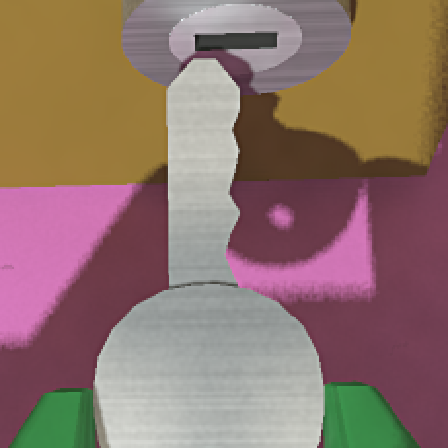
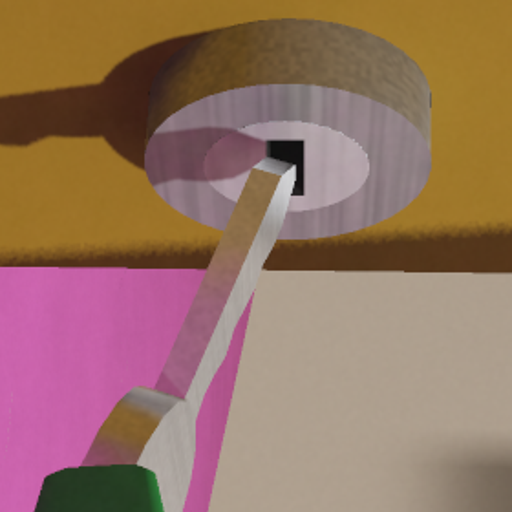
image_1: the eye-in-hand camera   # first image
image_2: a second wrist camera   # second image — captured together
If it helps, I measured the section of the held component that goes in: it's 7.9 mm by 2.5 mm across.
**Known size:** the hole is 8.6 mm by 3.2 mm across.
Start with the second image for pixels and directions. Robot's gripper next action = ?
Swing the held component's tail end 18° right, pivoting on its leading end. Shift the held component 3.3 mm to the far side. Then push it straight in.
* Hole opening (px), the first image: [235, 41]
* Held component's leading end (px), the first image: [204, 61]
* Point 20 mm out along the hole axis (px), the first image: [241, 218]
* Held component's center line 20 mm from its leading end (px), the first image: [206, 253]
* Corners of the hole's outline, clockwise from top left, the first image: [194, 34], [277, 31], [276, 47], [194, 50]
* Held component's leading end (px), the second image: [280, 168]
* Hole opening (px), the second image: [285, 168]
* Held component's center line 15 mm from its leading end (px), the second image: [213, 321]
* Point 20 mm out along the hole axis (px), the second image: [277, 383]
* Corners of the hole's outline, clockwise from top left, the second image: [265, 139], [304, 139], [304, 195], [267, 195]
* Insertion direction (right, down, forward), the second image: [0.09, -0.91, 0.40]
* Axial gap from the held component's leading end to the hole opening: 2.2 mm
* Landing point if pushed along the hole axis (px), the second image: [281, 146]
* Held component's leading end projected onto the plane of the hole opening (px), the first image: [203, 43]
